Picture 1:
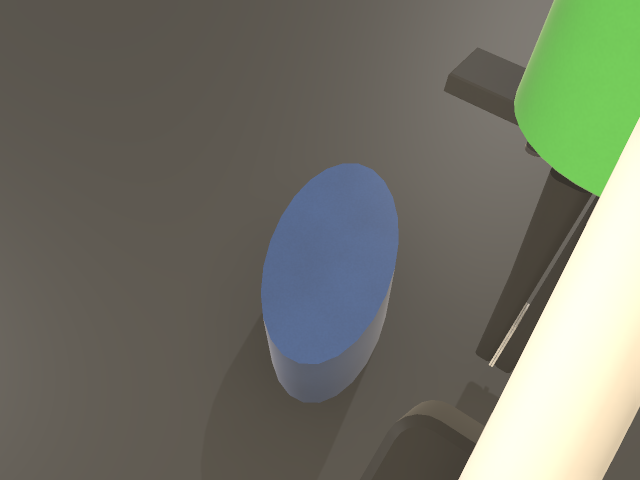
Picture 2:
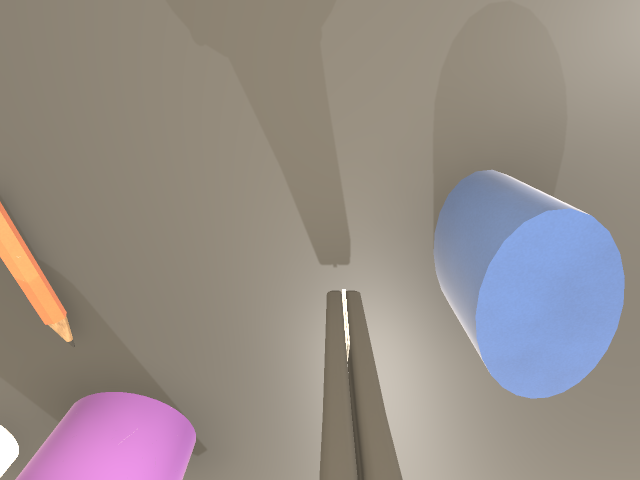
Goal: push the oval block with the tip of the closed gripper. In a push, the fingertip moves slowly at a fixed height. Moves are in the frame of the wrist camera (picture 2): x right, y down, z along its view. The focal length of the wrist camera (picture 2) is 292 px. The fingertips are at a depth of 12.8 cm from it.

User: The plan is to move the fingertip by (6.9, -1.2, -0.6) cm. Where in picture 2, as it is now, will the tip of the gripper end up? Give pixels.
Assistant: (508, 273)

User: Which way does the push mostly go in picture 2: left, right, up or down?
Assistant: right

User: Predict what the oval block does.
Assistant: It slides along with almost no turn.
